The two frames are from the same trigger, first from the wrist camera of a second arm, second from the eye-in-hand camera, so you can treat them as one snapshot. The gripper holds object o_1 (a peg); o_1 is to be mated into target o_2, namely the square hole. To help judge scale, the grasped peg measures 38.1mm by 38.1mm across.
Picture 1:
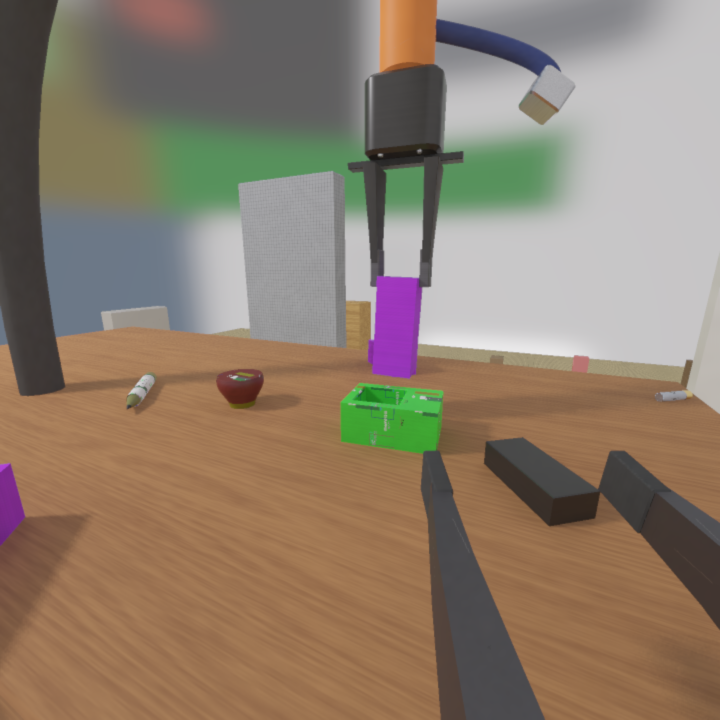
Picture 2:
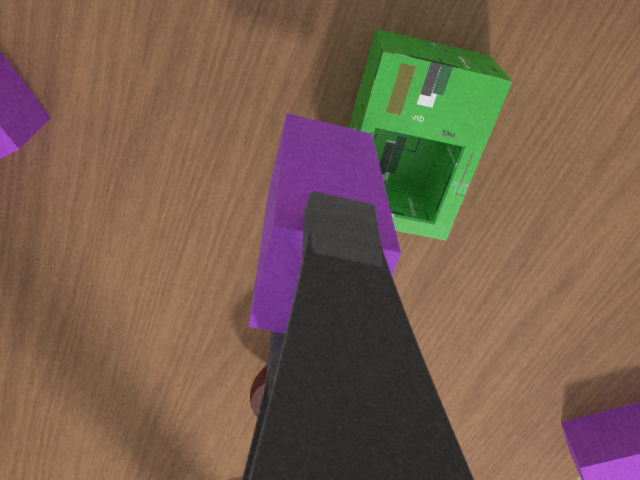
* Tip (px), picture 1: (394, 371)
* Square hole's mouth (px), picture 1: (381, 394)
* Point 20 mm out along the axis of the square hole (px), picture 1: (381, 374)
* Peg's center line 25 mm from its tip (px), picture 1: (396, 347)
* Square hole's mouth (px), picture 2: (406, 177)
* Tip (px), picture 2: (318, 162)
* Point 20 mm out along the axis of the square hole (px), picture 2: (411, 198)
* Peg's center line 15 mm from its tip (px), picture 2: (319, 177)
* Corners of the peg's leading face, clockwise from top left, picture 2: (286, 113), (371, 133), (348, 208), (268, 190)
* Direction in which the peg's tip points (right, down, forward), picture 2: [-0.01, -0.50, 0.86]
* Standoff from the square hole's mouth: 11 mm
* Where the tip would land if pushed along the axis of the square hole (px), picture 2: (318, 152)
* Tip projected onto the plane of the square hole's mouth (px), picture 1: (394, 381)
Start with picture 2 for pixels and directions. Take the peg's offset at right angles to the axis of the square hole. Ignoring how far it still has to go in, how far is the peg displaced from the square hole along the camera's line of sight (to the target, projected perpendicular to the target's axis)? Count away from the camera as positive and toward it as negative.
-21 mm
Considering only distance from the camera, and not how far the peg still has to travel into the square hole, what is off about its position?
It is too close to the camera
